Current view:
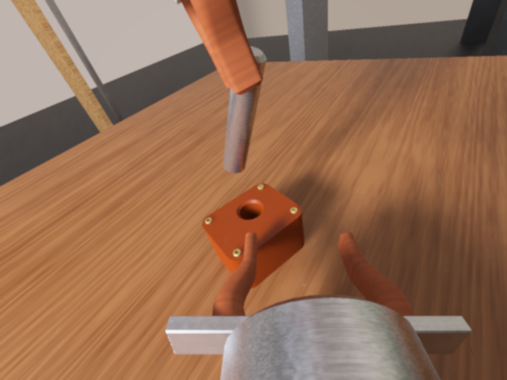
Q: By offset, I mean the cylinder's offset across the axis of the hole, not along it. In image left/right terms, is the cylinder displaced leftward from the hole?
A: Yes
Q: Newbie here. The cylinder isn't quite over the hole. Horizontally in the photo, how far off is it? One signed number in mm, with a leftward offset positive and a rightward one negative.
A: +2.0 mm
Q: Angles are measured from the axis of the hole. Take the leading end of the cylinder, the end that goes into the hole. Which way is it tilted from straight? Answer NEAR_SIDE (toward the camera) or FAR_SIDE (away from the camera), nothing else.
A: FAR_SIDE
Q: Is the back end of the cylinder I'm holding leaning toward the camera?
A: Yes.
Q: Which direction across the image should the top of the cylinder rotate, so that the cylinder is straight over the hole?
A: Left
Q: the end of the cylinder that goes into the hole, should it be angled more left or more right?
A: right
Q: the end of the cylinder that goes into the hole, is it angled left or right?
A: left
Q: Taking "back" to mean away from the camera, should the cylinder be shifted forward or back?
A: forward
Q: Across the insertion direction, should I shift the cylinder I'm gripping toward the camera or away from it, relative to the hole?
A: I should shift it toward the camera.
